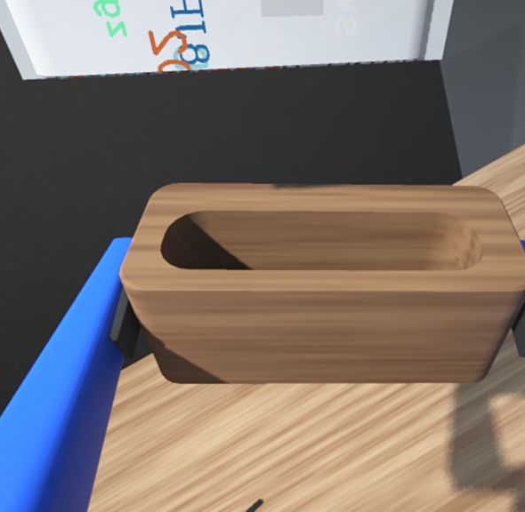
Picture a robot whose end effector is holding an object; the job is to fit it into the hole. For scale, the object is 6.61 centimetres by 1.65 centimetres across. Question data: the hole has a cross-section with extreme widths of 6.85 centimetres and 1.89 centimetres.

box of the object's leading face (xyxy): [29, 30, 428, 78]
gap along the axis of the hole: 36.8 mm
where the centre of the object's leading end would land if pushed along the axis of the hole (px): (258, 219)
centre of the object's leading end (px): (240, 51)
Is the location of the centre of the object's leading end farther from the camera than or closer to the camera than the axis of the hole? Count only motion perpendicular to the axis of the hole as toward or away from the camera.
farther
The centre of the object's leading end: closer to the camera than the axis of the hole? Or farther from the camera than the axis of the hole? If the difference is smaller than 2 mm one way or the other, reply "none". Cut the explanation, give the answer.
farther
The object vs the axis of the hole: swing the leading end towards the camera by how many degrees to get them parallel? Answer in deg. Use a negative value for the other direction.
0
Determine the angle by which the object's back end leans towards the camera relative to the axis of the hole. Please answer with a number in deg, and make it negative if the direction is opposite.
0
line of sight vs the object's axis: 70°
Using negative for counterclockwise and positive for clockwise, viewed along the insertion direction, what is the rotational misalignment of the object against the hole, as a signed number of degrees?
-9°
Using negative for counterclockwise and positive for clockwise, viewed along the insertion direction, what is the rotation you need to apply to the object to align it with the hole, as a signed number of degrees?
+9°
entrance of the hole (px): (323, 238)
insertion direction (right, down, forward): [-0.02, 0.71, 0.70]
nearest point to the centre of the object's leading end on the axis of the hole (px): (326, 67)
